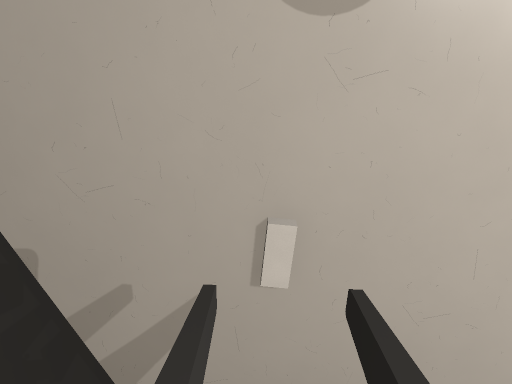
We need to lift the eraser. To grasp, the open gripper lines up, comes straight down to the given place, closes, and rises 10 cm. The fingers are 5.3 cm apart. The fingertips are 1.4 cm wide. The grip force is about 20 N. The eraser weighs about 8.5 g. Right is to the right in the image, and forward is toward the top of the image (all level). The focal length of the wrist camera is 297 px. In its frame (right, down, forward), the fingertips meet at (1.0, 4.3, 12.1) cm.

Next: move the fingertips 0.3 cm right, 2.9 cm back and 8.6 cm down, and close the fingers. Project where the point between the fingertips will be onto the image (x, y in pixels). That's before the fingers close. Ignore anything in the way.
(277, 252)

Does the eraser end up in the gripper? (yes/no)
yes
